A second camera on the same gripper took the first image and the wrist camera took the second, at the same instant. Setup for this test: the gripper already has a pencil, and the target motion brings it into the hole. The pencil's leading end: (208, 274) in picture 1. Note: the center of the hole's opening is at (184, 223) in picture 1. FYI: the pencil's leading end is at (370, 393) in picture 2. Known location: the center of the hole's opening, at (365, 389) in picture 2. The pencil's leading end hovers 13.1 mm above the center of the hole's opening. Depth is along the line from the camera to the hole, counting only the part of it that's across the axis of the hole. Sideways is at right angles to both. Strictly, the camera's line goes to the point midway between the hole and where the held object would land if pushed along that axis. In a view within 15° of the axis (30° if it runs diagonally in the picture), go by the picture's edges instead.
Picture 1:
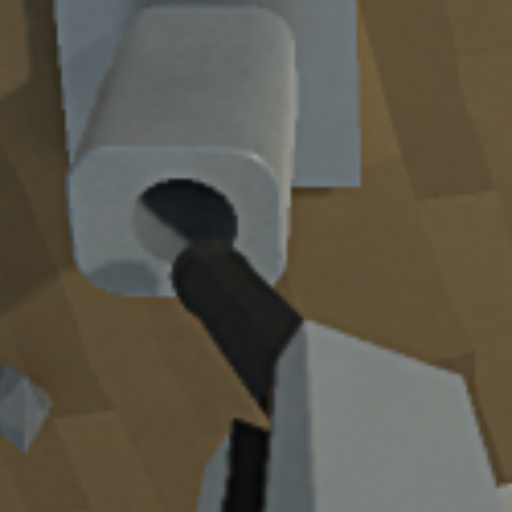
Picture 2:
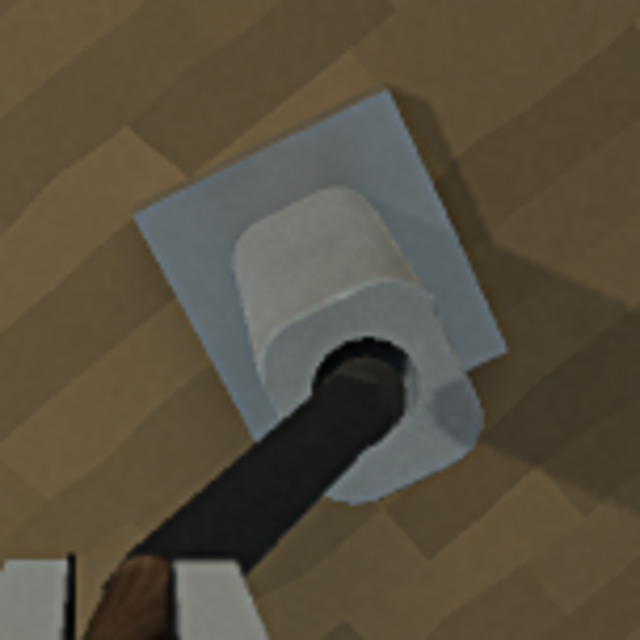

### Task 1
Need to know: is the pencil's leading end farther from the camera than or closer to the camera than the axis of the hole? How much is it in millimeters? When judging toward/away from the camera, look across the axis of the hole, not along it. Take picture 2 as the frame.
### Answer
4.7 mm closer

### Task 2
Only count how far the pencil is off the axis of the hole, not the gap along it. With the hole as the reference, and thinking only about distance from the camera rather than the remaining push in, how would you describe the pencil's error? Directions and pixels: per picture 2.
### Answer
Closer to the camera than the target
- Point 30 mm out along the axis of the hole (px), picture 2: (400, 475)
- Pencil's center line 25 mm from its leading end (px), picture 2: (308, 452)

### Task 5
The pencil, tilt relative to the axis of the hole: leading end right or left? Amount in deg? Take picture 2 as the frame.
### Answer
22 deg right
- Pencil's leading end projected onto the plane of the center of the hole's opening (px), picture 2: (357, 360)

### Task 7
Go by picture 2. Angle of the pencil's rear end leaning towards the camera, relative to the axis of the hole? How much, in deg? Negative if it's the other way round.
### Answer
14

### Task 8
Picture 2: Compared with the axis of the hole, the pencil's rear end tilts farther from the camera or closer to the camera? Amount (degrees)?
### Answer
14 deg closer
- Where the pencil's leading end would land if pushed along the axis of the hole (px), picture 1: (216, 227)
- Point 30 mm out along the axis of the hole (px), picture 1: (161, 337)
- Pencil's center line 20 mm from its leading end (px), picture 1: (231, 302)

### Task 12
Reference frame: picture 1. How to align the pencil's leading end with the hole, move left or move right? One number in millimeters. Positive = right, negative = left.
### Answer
-4.7

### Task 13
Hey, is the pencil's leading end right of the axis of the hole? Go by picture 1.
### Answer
Yes
